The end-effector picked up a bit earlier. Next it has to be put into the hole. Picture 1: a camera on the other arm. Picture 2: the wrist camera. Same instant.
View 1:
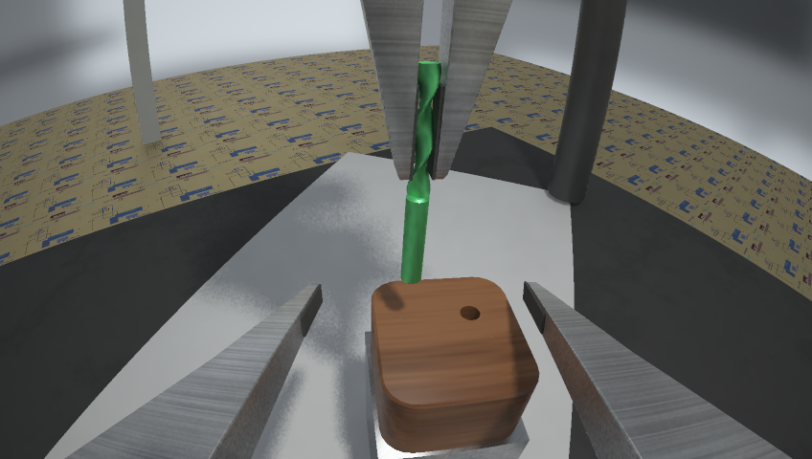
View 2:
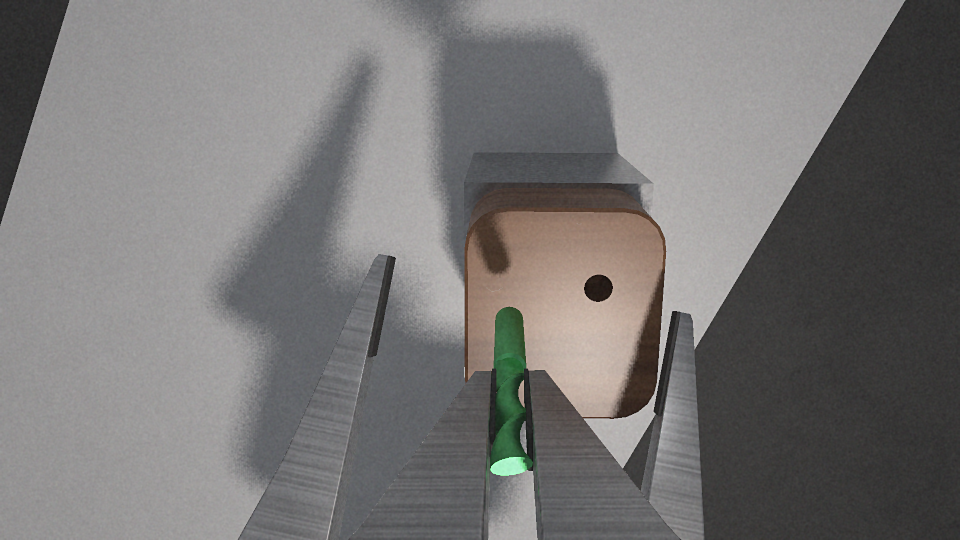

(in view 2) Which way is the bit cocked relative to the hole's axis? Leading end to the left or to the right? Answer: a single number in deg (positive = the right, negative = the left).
0.0
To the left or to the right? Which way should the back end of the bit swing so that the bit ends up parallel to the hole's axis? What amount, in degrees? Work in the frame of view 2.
0.0°
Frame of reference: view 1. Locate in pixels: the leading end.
(410, 278)
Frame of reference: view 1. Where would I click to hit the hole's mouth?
(470, 312)
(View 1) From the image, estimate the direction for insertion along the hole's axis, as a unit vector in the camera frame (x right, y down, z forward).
[-0.06, 0.84, 0.55]
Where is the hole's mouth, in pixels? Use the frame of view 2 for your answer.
(598, 288)
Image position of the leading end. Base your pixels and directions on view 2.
(509, 319)
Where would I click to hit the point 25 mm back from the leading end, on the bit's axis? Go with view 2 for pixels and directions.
(509, 360)
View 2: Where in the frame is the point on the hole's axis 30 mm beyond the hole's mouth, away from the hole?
(614, 329)
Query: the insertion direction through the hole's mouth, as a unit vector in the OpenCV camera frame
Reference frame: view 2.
[0.03, -0.27, 0.96]
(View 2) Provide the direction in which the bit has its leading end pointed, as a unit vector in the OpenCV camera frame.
[0.03, -0.27, 0.96]
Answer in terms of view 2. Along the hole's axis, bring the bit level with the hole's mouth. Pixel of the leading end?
(508, 294)
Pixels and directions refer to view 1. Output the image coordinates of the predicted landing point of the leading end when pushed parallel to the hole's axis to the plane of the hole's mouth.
(407, 321)
